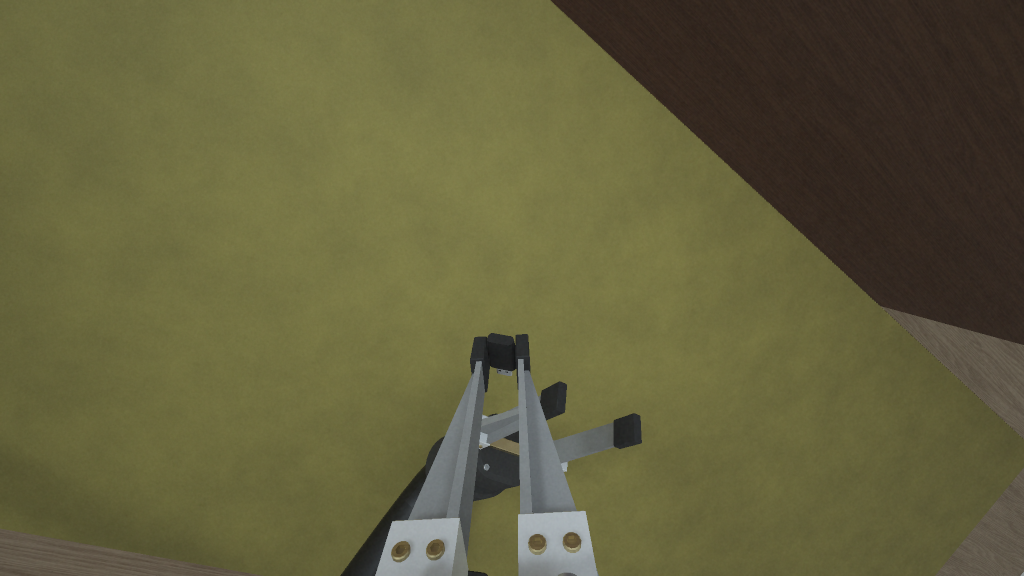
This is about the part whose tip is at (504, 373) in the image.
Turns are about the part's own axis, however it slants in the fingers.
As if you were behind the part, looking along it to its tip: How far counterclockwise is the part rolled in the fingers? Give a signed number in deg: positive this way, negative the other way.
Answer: -17
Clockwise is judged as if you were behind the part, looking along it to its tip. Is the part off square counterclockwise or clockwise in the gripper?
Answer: Clockwise
